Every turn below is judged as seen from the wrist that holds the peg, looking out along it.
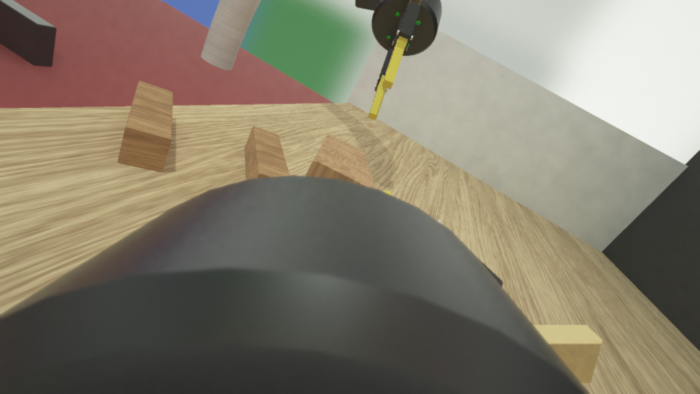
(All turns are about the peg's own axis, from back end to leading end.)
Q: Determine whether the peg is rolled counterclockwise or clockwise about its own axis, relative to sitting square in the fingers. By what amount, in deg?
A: Clockwise, 27.4°
